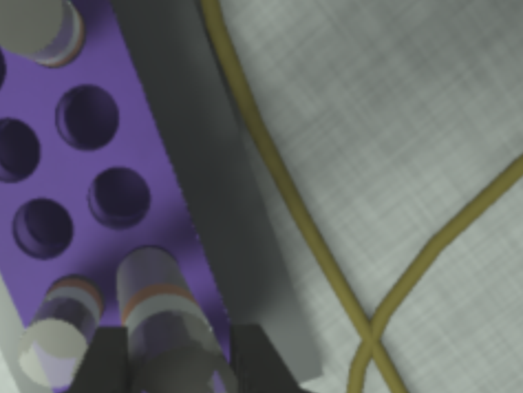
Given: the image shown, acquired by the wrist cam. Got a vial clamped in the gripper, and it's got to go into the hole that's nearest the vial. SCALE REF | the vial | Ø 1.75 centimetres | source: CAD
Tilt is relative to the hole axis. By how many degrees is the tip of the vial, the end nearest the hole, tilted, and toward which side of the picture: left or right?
4° to the left
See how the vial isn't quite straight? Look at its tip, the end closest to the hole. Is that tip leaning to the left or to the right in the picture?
Left
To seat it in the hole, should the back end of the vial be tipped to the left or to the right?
left
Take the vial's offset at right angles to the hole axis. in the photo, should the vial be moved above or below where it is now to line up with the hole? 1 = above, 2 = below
2
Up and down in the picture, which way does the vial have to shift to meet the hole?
Down
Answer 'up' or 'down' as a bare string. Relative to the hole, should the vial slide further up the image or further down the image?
down
